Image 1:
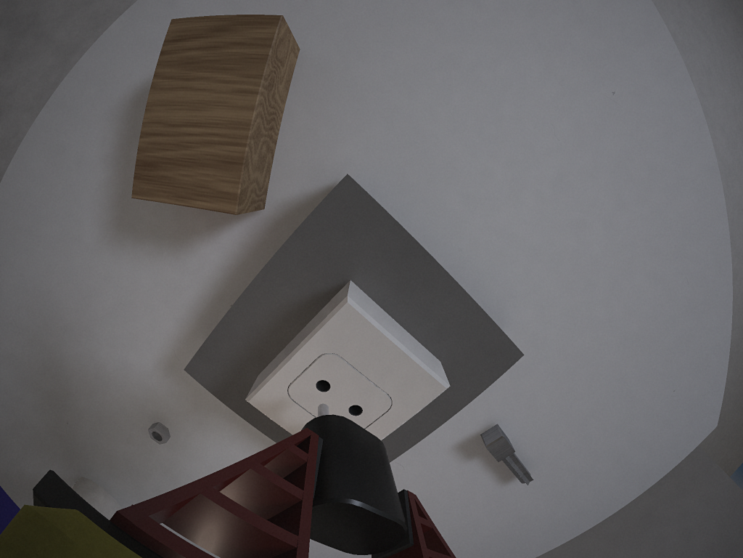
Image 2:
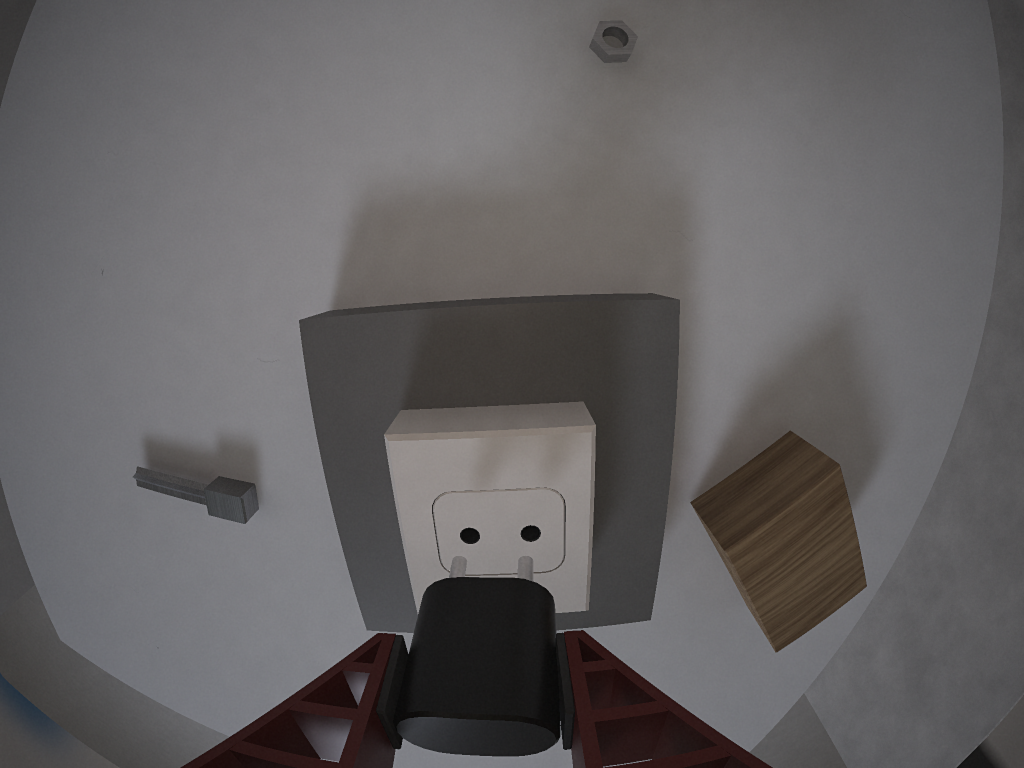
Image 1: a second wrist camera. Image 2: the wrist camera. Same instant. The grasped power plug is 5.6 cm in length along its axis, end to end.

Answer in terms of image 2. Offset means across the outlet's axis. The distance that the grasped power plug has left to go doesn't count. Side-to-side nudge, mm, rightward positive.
2.0 mm

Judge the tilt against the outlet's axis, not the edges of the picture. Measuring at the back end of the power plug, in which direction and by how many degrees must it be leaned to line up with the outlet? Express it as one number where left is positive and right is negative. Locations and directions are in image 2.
-2°

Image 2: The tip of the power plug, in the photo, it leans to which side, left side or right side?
right

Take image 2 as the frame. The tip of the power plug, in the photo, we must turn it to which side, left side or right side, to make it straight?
left

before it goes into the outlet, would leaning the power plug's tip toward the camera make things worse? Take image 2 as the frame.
yes

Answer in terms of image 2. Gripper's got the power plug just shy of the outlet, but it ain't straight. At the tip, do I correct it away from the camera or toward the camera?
Away
